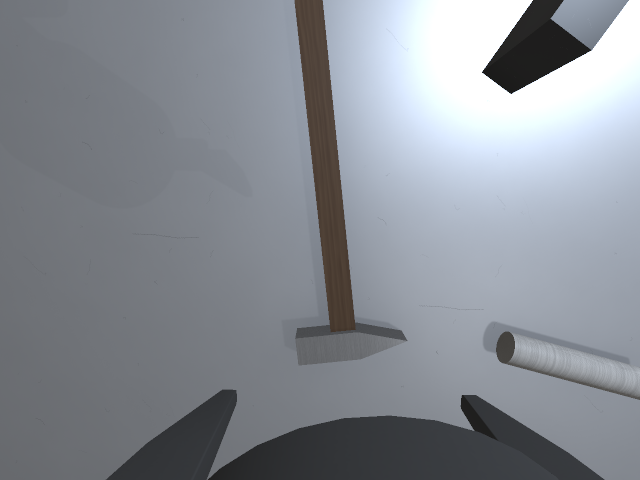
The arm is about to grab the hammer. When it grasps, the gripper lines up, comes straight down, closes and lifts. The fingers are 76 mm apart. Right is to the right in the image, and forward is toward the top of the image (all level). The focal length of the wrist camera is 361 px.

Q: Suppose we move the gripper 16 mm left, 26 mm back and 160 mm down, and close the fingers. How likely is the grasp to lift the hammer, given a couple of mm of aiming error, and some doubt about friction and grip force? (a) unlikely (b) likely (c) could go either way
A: c
